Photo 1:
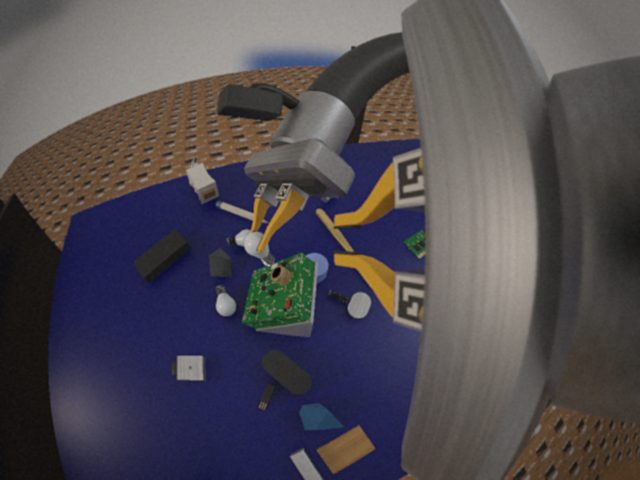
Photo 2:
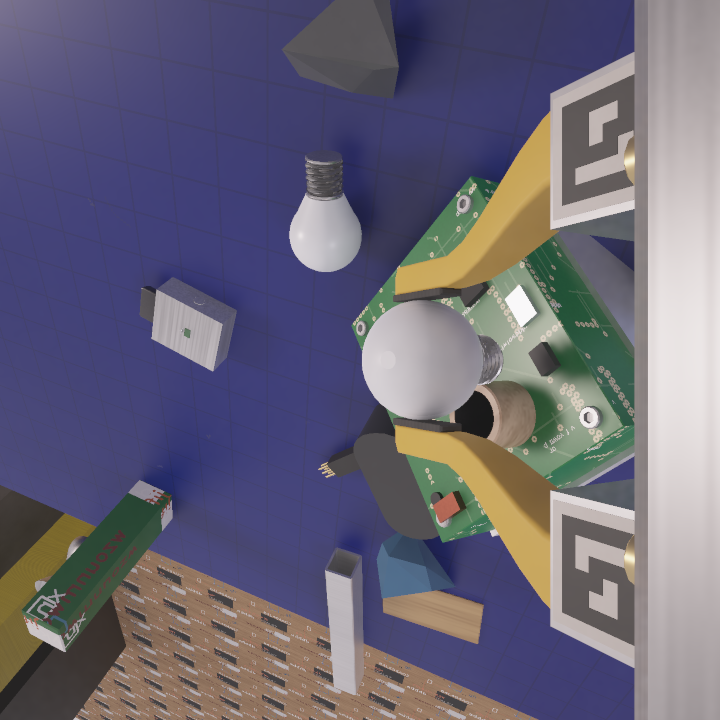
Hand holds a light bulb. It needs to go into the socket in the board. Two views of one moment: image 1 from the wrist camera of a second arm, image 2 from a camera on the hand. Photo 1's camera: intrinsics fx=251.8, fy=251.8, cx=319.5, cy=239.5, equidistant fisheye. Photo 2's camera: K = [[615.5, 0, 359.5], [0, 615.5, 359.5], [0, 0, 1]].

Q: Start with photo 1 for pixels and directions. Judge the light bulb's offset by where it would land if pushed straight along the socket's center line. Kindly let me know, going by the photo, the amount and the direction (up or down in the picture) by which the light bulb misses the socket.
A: Up, 5.6 mm

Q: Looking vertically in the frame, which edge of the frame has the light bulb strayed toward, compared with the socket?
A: The top edge

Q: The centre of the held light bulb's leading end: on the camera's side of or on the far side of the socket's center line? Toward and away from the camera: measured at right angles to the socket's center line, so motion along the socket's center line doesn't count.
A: far side

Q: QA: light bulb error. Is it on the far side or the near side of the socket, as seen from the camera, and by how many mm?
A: Far side, 14.1 mm

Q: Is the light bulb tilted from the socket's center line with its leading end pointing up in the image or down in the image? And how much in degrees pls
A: 16° down

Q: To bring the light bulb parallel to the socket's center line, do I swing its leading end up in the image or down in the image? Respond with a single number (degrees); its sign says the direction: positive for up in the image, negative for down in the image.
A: +16
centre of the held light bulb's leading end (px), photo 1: [270, 262]
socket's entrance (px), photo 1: [276, 272]
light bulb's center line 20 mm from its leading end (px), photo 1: [259, 248]
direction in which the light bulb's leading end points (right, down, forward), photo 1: [0.44, 0.73, 0.53]
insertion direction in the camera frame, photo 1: [0.60, 0.52, 0.61]
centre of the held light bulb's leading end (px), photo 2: [480, 360]
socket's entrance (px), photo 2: [473, 416]
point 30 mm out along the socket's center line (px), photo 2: [377, 424]
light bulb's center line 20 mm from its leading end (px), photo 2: [437, 360]
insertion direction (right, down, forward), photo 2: [0.80, 0.00, 0.60]
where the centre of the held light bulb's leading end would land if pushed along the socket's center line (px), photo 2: [492, 360]
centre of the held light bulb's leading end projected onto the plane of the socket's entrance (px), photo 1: [273, 264]

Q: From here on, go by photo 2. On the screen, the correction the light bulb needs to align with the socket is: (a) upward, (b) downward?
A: (b) downward

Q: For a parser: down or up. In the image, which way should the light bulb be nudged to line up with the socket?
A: down

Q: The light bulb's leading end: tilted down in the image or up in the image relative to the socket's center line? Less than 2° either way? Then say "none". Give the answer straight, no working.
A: none

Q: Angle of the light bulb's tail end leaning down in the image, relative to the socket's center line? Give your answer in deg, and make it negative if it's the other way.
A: +1
